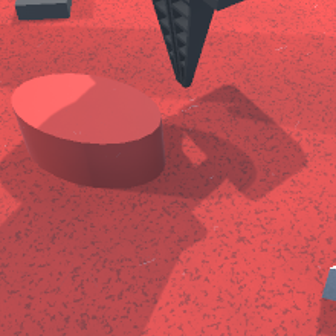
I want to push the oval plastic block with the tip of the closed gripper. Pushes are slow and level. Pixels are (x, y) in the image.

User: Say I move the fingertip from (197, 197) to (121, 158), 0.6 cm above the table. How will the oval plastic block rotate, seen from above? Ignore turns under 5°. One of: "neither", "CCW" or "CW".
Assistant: neither
